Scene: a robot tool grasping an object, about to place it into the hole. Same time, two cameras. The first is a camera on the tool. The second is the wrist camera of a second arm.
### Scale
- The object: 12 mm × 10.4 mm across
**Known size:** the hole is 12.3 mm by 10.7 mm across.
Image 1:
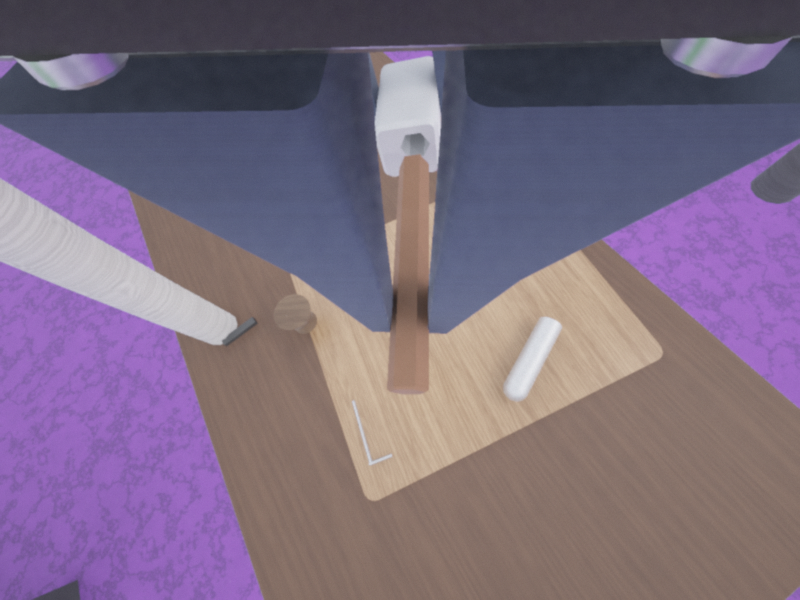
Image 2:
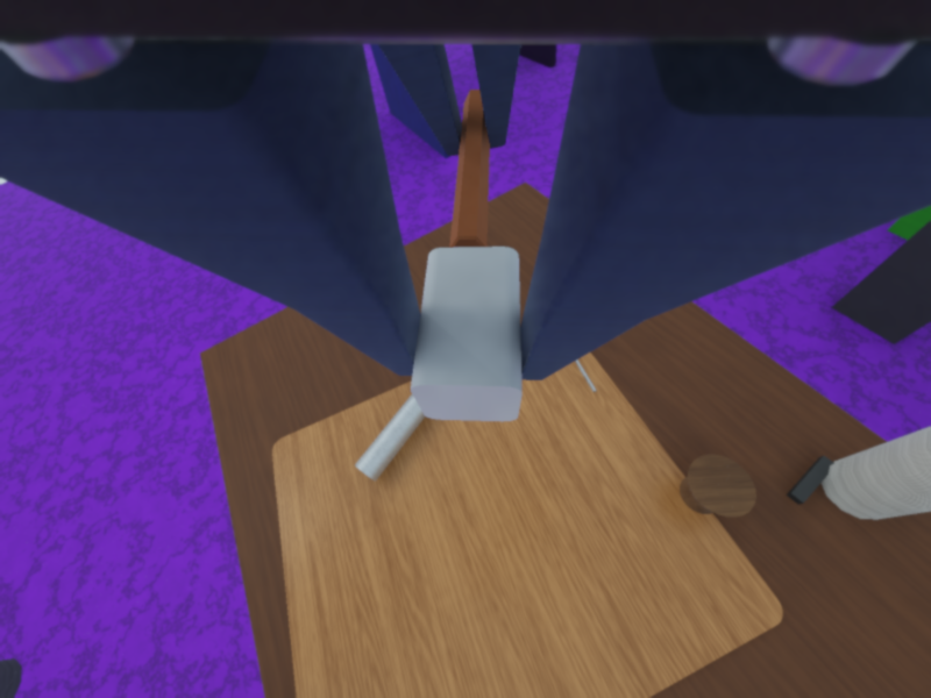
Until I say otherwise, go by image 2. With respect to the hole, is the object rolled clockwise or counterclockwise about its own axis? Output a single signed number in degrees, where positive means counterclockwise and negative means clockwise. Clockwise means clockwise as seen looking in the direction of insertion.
0.0
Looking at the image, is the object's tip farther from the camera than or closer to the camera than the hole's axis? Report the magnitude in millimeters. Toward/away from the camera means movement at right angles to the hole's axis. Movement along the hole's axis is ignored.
Farther, 1.7 mm
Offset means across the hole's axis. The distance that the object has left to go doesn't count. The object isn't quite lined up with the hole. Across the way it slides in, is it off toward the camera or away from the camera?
away
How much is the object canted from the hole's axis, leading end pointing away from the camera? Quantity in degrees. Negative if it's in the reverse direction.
-0.6
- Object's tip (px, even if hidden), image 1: (414, 164)
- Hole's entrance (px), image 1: (414, 145)
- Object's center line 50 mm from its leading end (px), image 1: (410, 274)
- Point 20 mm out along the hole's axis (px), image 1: (413, 182)
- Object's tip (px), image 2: (467, 250)
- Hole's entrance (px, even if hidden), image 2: (464, 267)
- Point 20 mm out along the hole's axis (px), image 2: (468, 220)
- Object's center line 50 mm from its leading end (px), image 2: (474, 154)
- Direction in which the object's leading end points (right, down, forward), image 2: [-0.05, 0.87, -0.48]
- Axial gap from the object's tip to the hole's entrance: 8.8 mm
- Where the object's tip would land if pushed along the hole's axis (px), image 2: (466, 271)
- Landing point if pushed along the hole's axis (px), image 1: (414, 149)
